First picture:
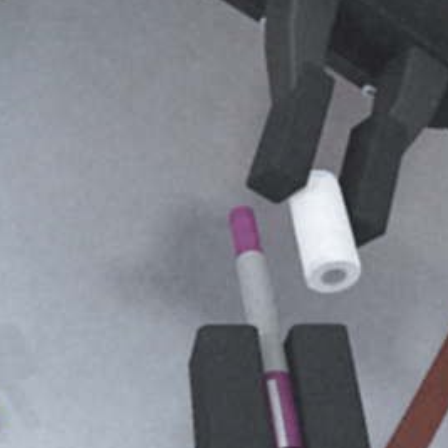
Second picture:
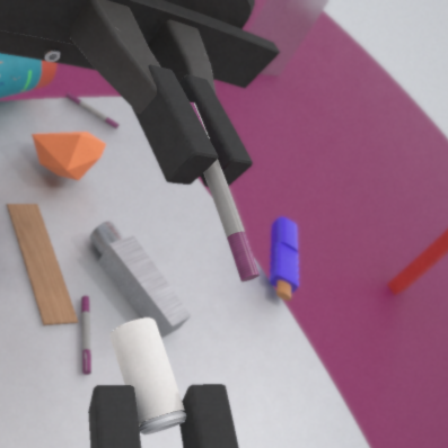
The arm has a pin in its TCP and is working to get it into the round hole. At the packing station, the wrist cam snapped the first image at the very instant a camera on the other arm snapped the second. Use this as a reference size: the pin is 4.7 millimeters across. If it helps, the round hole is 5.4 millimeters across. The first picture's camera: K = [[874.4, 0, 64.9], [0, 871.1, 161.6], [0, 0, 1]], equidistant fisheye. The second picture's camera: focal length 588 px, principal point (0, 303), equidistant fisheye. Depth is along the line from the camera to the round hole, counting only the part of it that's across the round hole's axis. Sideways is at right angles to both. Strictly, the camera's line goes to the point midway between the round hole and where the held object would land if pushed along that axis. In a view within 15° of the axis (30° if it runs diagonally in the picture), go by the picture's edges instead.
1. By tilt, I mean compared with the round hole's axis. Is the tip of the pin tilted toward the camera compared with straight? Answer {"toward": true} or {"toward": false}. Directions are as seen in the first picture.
{"toward": false}
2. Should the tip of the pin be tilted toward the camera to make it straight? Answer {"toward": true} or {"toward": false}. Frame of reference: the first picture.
{"toward": true}
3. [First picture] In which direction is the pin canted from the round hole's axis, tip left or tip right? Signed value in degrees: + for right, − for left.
-2
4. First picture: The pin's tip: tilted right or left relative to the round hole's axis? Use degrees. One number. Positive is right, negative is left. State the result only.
-2
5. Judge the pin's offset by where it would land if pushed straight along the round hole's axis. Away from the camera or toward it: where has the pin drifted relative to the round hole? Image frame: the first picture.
Toward it
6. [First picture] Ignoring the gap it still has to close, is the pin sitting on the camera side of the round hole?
Yes
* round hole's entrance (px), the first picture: (333, 277)
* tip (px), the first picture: (241, 215)
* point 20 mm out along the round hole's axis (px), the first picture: (352, 363)
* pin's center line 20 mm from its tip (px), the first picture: (258, 302)
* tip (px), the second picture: (250, 278)
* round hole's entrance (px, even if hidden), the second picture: (131, 327)
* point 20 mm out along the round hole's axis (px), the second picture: (106, 251)
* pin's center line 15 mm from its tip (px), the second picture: (230, 219)
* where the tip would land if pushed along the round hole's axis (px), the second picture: (252, 284)
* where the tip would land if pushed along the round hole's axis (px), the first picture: (240, 207)
